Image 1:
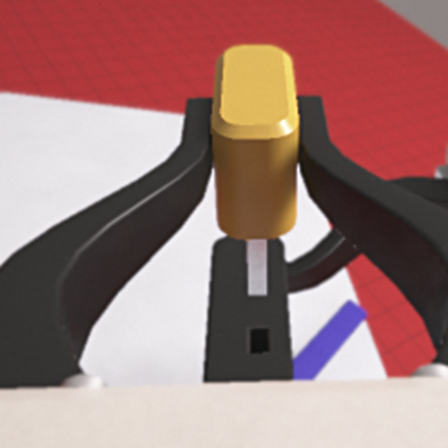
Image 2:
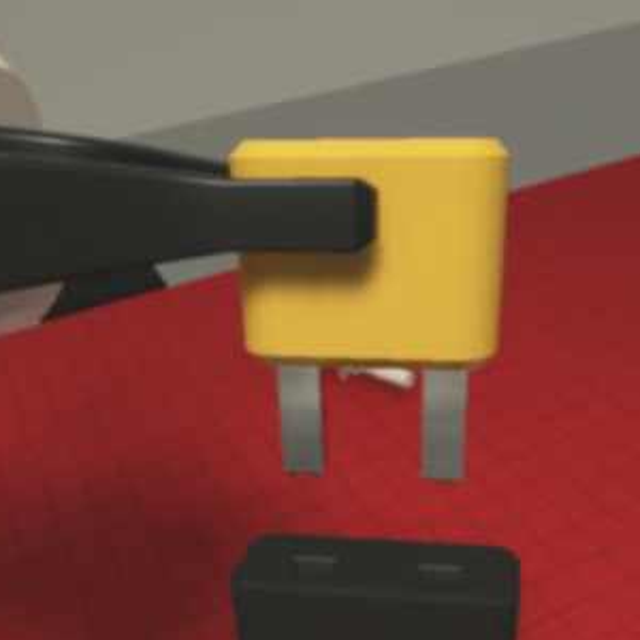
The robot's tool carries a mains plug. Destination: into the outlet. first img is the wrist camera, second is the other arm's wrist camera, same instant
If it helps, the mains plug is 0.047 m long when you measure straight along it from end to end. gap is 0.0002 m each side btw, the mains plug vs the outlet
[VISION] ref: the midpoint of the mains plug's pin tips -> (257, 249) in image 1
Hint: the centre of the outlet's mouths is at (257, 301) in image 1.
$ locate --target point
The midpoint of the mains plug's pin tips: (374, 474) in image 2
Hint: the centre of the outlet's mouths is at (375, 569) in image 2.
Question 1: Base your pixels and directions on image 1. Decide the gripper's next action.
It's lined up and straight, so guide it straight in.
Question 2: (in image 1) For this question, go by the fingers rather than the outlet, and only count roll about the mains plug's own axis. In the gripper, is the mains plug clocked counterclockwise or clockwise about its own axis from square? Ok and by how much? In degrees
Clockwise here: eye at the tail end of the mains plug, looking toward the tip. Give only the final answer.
0°
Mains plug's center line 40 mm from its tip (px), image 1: (254, 107)
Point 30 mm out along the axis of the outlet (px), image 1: (256, 207)
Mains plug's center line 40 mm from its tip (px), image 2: (370, 197)
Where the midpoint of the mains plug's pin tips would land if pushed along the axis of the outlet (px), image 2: (375, 569)
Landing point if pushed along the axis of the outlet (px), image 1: (257, 301)
